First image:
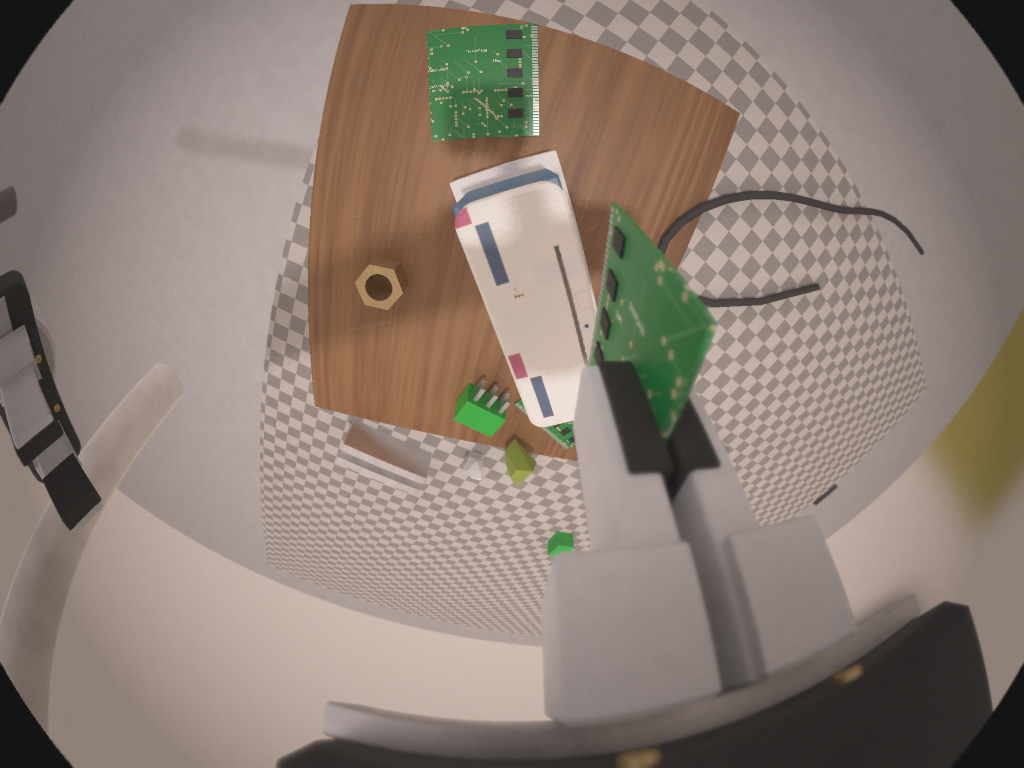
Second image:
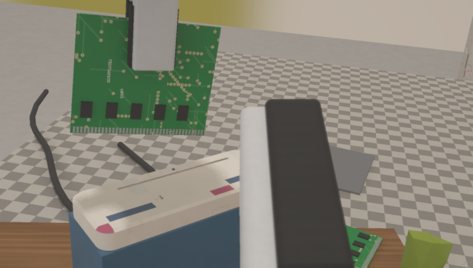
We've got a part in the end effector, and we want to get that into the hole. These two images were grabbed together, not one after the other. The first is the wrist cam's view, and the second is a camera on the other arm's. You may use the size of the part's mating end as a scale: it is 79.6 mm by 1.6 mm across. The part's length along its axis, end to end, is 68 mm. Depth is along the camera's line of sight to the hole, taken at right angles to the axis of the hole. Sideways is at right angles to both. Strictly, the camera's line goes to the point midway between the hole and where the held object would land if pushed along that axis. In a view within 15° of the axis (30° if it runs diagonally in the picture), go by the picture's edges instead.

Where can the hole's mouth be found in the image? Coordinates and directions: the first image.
[577, 328]
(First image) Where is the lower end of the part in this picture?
[599, 309]
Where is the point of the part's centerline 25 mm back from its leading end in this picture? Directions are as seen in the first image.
[613, 352]
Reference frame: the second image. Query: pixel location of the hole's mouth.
[176, 172]
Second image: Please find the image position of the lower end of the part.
[139, 133]
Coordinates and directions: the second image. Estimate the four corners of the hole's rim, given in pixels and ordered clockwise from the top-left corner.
[119, 187], [225, 157], [227, 158], [120, 188]
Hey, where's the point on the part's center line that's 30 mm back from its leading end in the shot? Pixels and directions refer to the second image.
[145, 86]
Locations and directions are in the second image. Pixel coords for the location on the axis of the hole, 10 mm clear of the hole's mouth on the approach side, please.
[177, 158]
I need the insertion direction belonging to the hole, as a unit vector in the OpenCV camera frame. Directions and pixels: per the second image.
[-0.06, 0.91, 0.42]
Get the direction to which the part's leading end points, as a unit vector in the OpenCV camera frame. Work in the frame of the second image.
[-0.17, 0.91, 0.38]
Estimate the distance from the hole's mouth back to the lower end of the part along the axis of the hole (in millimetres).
28.0 mm
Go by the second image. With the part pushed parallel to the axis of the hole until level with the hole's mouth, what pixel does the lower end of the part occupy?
[140, 175]
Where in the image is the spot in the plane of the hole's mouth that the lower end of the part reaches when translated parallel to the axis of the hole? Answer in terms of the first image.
[585, 281]
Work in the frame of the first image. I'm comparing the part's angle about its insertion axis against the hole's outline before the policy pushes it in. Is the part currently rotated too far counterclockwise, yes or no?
No.
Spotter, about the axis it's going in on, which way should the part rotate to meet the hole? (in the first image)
Counterclockwise
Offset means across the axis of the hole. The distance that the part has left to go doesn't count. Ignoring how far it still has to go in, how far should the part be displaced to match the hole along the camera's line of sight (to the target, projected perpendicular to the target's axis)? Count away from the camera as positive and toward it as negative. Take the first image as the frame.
+20.0 mm
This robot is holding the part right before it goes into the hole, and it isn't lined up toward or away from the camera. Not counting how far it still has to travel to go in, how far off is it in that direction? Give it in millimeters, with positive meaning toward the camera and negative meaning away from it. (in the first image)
+20.0 mm
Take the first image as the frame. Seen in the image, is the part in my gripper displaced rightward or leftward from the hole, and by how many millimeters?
Rightward, 10.8 mm
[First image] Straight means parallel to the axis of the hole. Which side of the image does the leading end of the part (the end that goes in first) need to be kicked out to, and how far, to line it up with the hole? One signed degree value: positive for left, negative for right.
3°
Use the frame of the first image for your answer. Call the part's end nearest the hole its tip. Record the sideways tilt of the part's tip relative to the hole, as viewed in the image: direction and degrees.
Right, 3°
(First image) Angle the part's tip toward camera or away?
away
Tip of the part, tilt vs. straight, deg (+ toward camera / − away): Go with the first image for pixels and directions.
6°
